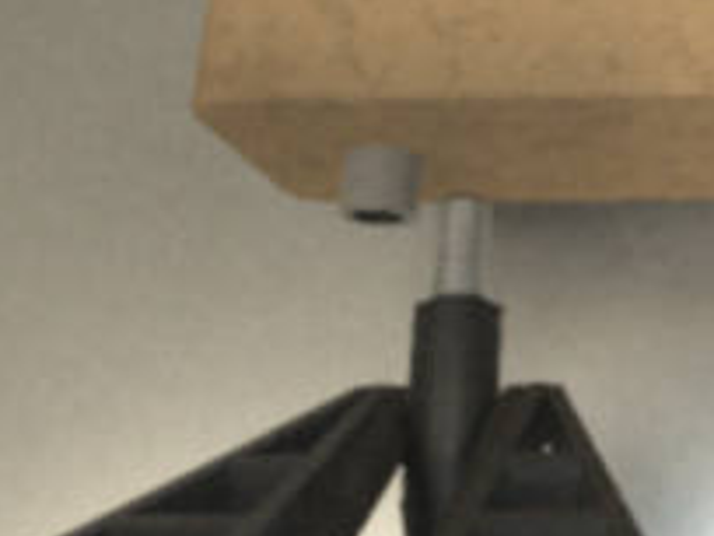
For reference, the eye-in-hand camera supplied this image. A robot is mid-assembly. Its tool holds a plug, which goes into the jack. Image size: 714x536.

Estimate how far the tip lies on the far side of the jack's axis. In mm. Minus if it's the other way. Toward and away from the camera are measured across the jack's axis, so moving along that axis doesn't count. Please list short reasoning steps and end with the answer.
Tip at (464, 199), jack at (378, 216)
Gap along the axis ≈ 1.4 mm
Pushed straight in, it lands at (465, 186)
Its miss has a component of 36.0 px to the near side
Scale that way ≈ 2.64 px/mm
Offset = 36.0 / 2.64 = 13.6 mm
Answer: -13.6
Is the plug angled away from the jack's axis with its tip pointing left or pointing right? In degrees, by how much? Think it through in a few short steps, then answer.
Tip at (464, 199)
20 mm back along its center line: (453, 401)
If it were straight, that would be at (448, 401)
The difference has a component of 4.6 px right
At about 10.77 px/mm, that's 4.6 / 10.77 = 0.4 mm
Its back end leans asin(0.4 / 20) = 1° that way, so its tip points left
Answer: left, 1°
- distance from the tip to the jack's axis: 16.1 mm
